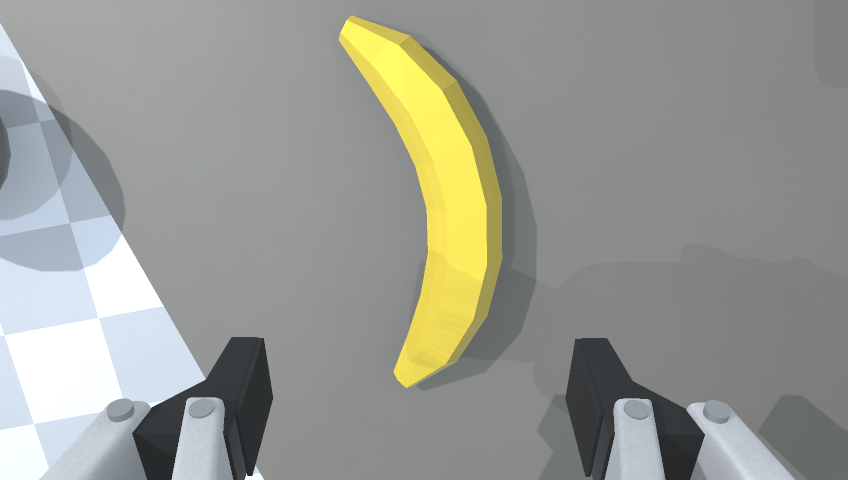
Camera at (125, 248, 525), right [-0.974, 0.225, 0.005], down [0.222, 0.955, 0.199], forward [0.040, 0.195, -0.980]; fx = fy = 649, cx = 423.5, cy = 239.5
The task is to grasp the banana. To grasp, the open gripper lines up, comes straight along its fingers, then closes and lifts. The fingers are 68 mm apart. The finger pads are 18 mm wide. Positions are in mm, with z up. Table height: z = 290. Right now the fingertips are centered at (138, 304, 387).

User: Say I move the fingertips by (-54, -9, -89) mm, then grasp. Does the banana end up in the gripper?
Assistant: No.

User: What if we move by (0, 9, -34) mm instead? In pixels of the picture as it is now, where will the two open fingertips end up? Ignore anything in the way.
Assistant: (304, 349) and (548, 350)

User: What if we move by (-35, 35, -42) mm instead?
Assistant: (446, 394) and (674, 395)

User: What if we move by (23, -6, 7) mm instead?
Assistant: (150, 378) and (466, 378)

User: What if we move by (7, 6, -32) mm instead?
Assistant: (277, 347) and (523, 348)

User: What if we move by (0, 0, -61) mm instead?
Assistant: (312, 292) and (526, 293)

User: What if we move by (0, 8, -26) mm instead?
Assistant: (300, 358) and (553, 359)
